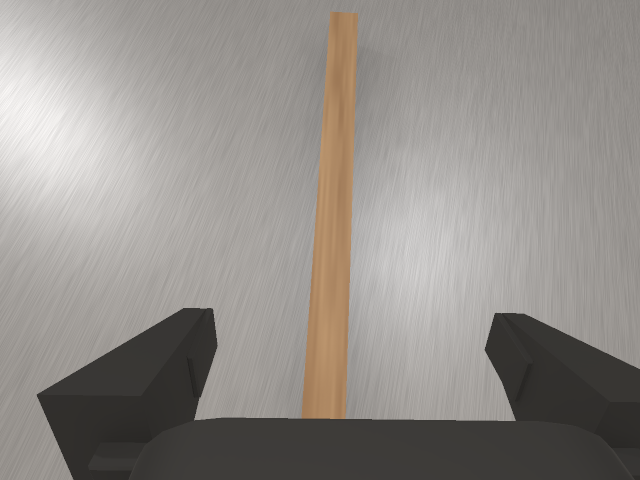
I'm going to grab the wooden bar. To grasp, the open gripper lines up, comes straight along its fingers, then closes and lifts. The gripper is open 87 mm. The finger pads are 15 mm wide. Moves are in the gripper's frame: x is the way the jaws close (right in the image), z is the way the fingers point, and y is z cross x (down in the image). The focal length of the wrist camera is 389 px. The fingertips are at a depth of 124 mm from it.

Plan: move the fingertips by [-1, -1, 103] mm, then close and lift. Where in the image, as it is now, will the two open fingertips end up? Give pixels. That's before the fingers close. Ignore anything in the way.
[258, 203] and [415, 206]

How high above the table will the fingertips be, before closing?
34 mm

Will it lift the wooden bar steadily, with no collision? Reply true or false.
false
